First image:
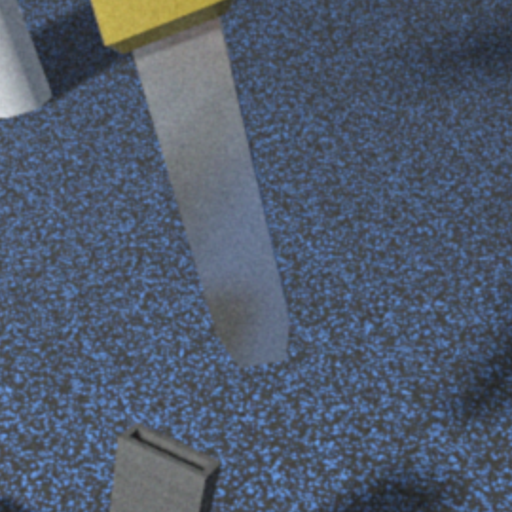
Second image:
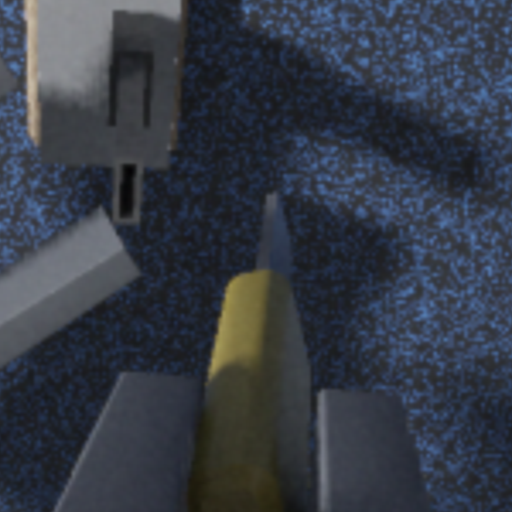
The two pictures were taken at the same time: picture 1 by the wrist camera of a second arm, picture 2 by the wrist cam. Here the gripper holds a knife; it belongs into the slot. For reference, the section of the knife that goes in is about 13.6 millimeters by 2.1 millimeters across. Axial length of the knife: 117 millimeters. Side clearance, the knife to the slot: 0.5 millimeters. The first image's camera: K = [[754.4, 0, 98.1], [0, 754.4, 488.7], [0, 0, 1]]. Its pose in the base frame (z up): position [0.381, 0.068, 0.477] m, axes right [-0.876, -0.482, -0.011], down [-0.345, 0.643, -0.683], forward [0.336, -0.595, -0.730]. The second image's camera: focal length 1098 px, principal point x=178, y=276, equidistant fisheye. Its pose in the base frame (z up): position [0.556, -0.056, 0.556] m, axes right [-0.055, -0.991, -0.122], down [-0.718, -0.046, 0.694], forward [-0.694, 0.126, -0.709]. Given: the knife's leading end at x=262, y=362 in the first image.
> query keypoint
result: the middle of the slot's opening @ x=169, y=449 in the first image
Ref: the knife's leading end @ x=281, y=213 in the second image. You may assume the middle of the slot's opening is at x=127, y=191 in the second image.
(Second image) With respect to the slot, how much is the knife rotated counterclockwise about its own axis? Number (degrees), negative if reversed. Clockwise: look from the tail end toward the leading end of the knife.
20

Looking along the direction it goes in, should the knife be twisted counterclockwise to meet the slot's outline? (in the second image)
No.

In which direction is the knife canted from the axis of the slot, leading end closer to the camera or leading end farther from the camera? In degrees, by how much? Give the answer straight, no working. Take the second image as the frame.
Farther, 24°

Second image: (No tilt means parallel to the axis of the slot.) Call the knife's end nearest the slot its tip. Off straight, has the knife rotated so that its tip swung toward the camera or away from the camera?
Away from the camera

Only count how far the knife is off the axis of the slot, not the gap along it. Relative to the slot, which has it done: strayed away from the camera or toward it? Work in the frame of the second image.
away

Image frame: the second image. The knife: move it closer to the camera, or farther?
Closer

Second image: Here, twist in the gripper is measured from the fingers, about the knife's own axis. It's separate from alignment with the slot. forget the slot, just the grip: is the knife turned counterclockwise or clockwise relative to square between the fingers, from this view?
counterclockwise

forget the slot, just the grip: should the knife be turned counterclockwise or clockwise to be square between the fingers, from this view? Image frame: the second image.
clockwise
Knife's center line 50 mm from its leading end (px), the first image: x=189, y=84
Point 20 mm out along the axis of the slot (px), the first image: x=186, y=343
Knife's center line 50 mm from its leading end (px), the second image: x=271, y=310
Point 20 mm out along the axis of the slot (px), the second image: x=125, y=261
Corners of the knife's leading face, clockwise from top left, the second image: x=273, y=194, x=278, y=193, x=288, y=233, x=283, y=234
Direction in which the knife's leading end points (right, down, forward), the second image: [0.12, -0.36, 0.93]
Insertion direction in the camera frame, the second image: [-0.02, -0.71, 0.71]
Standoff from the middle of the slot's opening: 3.3 mm
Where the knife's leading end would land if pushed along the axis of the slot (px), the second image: x=279, y=203
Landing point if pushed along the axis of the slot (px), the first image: x=259, y=377
